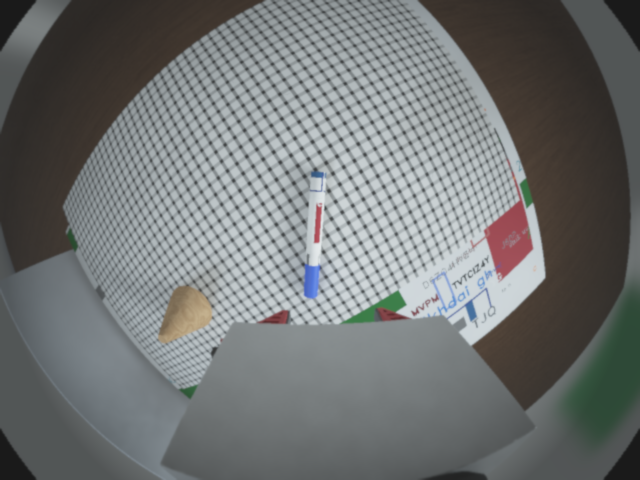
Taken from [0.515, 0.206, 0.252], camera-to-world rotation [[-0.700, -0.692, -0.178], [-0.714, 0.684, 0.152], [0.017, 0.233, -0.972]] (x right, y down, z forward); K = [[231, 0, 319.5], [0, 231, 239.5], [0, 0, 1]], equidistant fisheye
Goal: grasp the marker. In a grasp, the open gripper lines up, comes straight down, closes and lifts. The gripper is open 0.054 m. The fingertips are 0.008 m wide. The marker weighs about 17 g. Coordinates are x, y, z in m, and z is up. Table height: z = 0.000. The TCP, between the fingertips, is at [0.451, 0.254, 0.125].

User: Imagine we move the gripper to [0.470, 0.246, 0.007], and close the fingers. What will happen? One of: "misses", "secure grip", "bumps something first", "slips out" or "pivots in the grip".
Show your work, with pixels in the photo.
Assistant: Open fingertips: [294, 241] and [343, 241]
Their height above the table: 0.007 m
Way in: clear.
The fingers overlap it by 0.009 m from their tips.
Width at the pads: 0.016 m
Once gripped, the pads press on it head-on.
Weight: about 17 g
Center of mass: [314, 237], 0.004 m horizontally from the middle of where it's gripped
The pads can hold that.
Answer: secure grip

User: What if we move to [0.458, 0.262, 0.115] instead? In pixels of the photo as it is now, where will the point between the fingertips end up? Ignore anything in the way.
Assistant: [316, 308]

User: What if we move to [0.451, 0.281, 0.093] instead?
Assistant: [306, 313]

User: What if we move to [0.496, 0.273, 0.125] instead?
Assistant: [260, 288]

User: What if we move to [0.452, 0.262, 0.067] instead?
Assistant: [321, 284]
